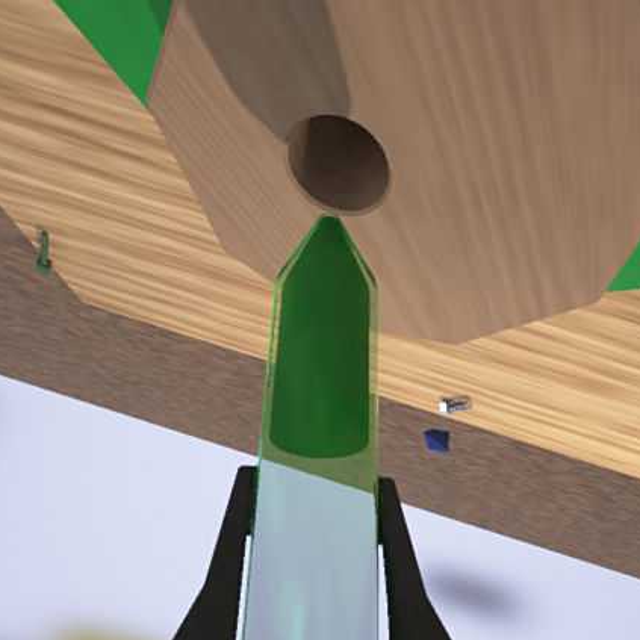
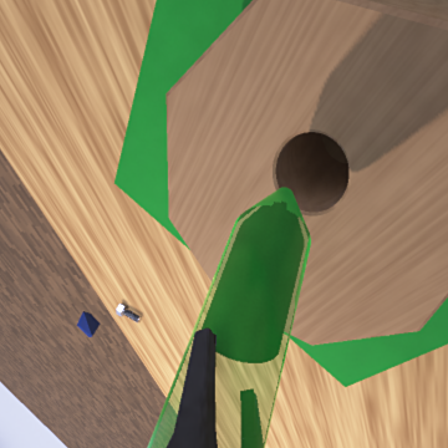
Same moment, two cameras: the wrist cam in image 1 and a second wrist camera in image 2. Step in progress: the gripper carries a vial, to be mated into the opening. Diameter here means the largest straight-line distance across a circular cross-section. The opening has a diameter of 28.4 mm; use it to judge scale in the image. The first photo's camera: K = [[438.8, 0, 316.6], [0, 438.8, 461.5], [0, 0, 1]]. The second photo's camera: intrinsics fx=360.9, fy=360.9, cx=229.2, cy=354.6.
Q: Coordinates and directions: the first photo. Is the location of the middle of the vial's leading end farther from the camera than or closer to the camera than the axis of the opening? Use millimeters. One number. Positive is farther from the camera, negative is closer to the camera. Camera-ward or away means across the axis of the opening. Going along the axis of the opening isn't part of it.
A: 5.7

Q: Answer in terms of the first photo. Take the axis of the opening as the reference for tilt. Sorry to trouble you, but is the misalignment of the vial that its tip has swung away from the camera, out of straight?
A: Yes

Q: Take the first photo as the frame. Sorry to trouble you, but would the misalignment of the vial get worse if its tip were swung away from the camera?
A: Yes

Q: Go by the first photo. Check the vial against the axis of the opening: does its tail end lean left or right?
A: Right

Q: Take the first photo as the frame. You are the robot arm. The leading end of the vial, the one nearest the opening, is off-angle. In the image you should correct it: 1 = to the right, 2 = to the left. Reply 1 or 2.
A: 1
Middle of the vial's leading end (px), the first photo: (328, 222)
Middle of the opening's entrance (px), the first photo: (336, 171)
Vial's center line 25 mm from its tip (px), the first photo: (325, 295)
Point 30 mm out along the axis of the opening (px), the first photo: (302, 265)
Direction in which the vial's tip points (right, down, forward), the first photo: [0.04, -0.94, 0.34]
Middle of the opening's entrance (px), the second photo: (309, 176)
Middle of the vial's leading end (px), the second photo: (284, 195)
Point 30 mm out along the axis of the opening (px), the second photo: (276, 212)
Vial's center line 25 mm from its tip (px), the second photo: (270, 242)
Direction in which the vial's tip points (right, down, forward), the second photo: [0.26, -0.84, 0.48]
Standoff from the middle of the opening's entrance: 10.9 mm
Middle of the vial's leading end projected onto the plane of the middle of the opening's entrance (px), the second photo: (295, 183)
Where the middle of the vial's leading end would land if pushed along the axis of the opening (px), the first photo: (340, 191)
